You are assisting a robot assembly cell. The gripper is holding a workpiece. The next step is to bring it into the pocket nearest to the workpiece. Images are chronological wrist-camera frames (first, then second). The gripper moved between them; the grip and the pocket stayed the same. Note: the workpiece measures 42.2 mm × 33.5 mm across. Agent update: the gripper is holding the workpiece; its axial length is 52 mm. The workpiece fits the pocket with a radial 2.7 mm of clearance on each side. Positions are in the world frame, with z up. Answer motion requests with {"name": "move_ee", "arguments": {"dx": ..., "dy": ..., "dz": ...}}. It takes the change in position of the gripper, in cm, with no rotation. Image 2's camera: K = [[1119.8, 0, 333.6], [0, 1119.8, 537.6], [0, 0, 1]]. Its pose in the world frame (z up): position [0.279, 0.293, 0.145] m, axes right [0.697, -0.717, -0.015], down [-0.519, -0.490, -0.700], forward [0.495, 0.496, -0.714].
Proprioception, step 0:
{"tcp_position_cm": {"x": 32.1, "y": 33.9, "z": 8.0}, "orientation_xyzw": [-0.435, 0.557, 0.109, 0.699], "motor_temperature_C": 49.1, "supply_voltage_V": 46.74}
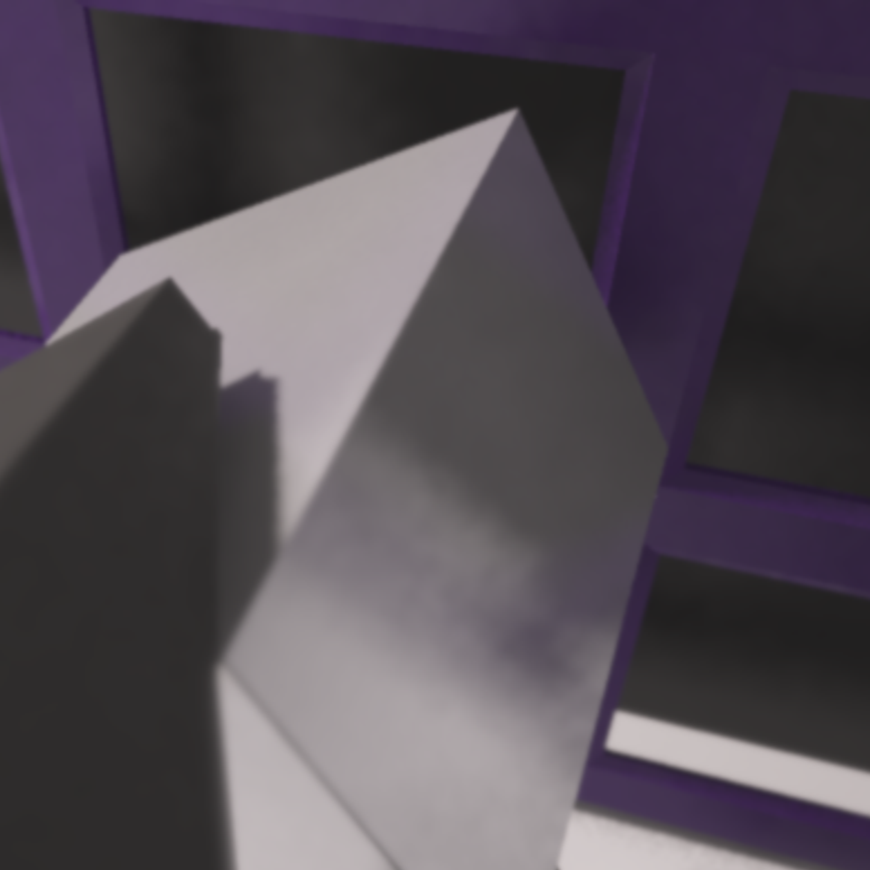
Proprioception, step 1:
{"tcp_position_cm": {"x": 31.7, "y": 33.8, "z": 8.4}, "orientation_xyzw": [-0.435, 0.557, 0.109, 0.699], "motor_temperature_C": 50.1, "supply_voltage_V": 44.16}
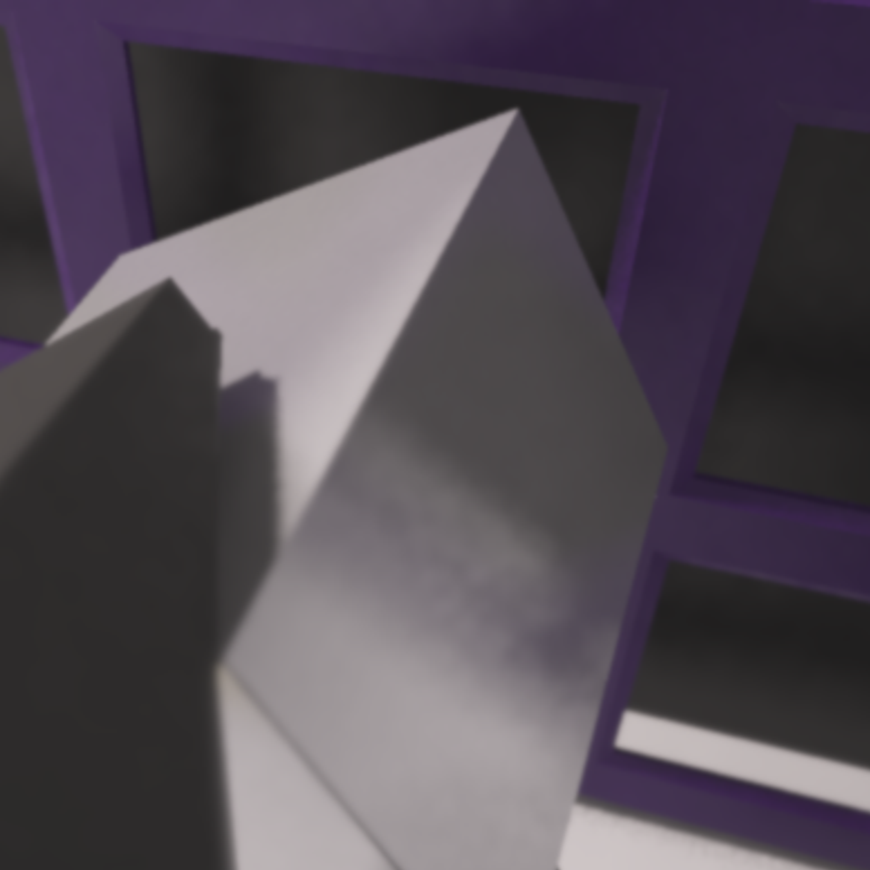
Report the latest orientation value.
[-0.435, 0.557, 0.109, 0.699]

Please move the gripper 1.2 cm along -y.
{"name": "move_ee", "arguments": {"dx": 0.0, "dy": -1.2, "dz": 0.0}}

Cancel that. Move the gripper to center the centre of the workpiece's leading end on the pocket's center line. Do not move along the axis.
{"name": "move_ee", "arguments": {"dx": -0.3, "dy": 0.5, "dz": 0.0}}
